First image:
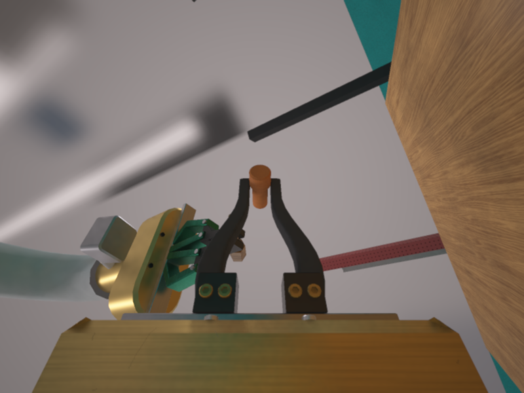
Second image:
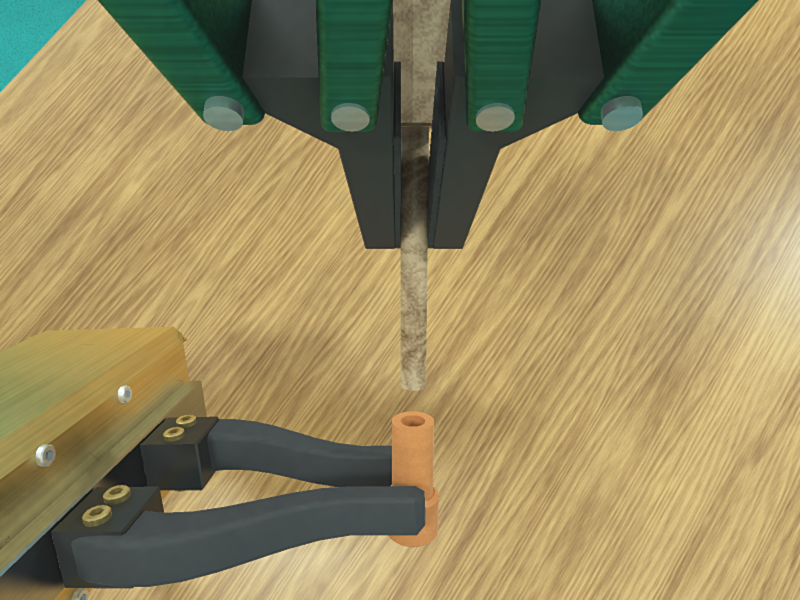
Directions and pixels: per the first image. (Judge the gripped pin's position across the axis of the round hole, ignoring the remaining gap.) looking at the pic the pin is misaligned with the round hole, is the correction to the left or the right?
to the right
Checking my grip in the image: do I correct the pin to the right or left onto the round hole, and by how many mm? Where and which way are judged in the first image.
Right, 22 mm
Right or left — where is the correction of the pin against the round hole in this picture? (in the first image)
Right
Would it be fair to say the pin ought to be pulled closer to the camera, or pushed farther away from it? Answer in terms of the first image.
pulled
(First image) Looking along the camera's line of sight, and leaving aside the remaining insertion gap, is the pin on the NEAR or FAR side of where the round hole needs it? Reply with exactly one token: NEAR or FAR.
FAR
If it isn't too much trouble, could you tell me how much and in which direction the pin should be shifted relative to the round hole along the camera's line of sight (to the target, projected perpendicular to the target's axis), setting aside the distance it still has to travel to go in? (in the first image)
4 mm toward the camera
